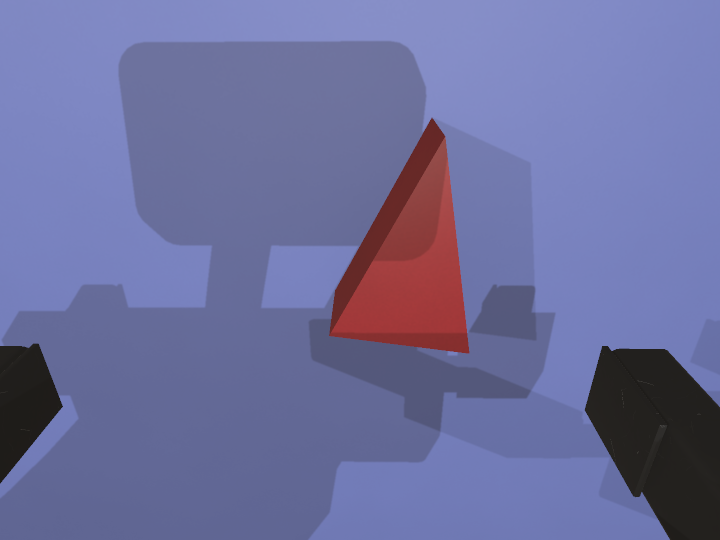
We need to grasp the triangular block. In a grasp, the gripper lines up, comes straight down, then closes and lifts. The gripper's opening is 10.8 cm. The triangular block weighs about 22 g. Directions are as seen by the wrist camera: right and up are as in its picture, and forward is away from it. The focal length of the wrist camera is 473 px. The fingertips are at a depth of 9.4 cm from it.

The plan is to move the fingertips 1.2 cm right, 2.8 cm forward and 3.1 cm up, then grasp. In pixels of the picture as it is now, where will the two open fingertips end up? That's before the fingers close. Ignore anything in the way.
(167, 232) and (586, 232)

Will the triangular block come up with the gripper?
Yes
